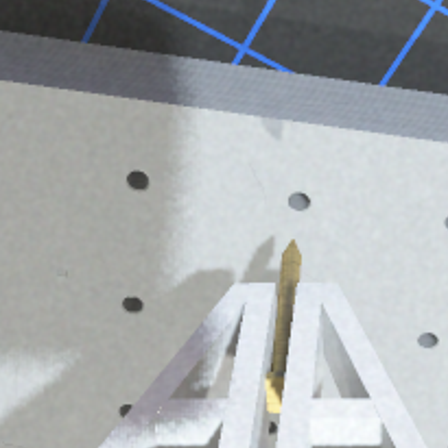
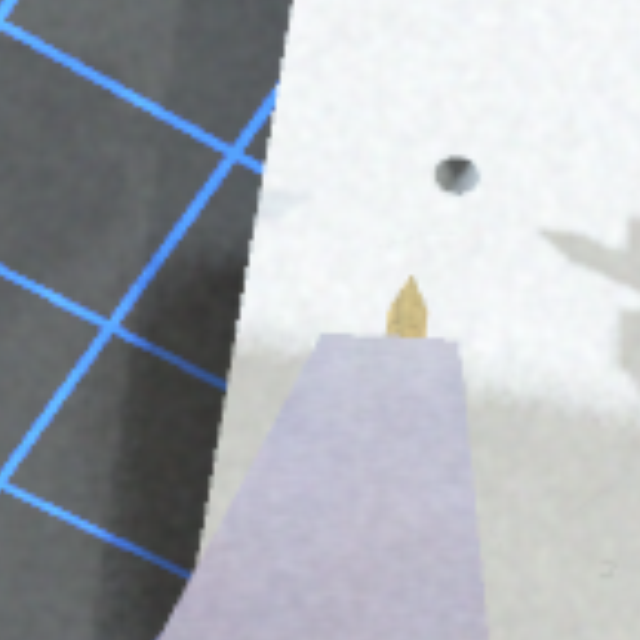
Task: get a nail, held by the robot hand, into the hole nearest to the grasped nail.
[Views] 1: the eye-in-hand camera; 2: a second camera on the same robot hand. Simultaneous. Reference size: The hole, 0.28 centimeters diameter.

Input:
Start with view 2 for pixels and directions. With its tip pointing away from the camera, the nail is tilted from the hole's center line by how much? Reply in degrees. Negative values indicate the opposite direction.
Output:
+1
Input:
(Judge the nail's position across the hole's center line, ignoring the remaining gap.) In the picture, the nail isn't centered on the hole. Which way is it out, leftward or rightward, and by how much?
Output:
Leftward, 2.1 mm
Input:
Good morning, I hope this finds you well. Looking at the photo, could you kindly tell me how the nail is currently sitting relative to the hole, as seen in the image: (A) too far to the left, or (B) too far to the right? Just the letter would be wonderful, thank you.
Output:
A
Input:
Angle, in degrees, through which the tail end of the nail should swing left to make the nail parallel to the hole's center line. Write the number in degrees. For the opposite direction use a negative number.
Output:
0
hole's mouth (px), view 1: (298, 202)
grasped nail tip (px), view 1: (293, 239)
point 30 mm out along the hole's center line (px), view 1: (282, 354)
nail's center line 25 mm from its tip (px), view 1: (281, 378)
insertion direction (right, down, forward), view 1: [-0.01, -0.62, 0.79]
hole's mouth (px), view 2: (457, 177)
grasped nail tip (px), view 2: (411, 278)
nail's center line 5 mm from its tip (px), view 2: (406, 327)
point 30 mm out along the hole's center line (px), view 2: (429, 483)
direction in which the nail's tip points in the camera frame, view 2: [0.00, -0.60, 0.80]
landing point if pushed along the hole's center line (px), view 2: (423, 175)
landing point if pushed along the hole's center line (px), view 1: (298, 188)
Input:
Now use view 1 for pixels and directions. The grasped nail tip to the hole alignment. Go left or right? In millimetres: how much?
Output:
right, 0.2 mm
